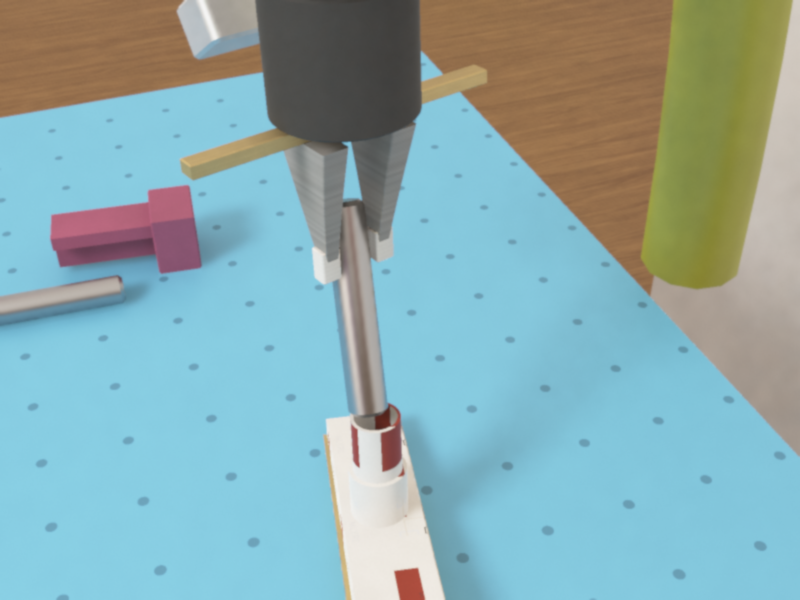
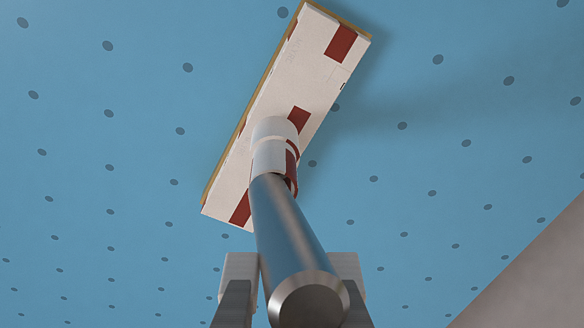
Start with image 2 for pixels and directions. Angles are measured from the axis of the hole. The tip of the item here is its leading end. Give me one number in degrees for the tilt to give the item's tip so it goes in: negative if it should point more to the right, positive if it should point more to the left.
-7°
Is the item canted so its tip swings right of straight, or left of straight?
Left
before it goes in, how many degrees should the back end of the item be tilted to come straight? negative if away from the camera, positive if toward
-20°
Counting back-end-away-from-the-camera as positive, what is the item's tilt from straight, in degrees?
-20 degrees
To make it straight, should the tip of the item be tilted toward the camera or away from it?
The tip should be tilted 20° toward the camera.
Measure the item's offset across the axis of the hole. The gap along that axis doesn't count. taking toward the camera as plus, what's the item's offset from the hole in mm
+1.2 mm
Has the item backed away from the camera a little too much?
No
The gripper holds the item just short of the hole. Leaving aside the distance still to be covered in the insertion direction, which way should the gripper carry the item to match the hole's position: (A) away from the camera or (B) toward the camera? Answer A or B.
A
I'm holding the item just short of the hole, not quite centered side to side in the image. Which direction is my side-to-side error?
Leftward.
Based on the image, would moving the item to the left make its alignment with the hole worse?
Yes
